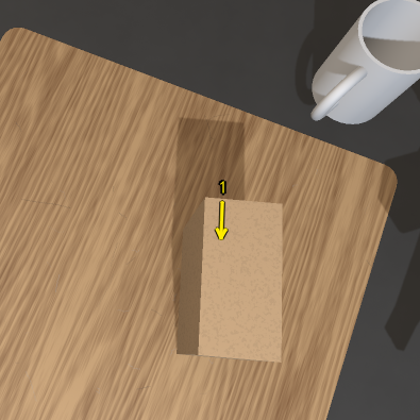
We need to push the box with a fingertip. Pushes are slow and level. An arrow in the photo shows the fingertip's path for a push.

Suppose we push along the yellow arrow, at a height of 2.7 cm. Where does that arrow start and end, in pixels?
From [222, 202] to [221, 237]

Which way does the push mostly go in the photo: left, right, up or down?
down

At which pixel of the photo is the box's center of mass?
[224, 285]

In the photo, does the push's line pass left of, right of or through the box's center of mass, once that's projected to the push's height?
Through it

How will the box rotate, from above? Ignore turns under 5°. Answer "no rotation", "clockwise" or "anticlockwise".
no rotation
